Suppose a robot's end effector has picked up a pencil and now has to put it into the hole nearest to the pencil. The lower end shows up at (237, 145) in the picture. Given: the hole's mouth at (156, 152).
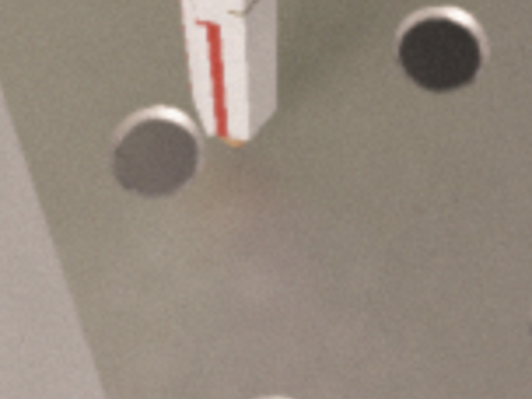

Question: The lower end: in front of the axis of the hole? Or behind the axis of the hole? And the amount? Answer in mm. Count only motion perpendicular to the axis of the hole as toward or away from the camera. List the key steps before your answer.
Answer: Lower end at (237, 145), hole at (156, 152)
Gap along the axis ≈ 1.7 mm
Pushed straight in, it lands at (237, 151)
Its miss has a component of 8.1 px toward the viewer
Scale that way ≈ 8.21 px/mm
Offset = 8.1 / 8.21 = 1.0 mm
Answer: In front, 1.0 mm
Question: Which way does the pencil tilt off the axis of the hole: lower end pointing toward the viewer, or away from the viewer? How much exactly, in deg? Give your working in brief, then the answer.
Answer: If it were straight, the pencil would be seen about 22° from end-on
It's seen about 22° from end-on
Its top leans 22 - 22 = 0°
Answer: 0°
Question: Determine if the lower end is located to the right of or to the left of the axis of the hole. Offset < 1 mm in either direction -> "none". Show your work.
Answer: Lower end at (237, 145), hole at (156, 152)
Gap along the axis ≈ 1.7 mm
Pushed straight in, it lands at (237, 151)
Its miss has a component of 80.6 px to the right
Scale that way ≈ 8.76 px/mm
Offset = 80.6 / 8.76 = 9.2 mm
Answer: Right
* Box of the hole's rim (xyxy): [114, 113, 198, 192]
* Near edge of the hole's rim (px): (160, 191)
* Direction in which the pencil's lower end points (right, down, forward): [0.07, 0.49, 0.87]
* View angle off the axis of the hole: 22°
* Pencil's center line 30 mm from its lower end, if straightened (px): (230, 29)
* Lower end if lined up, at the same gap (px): (155, 146)
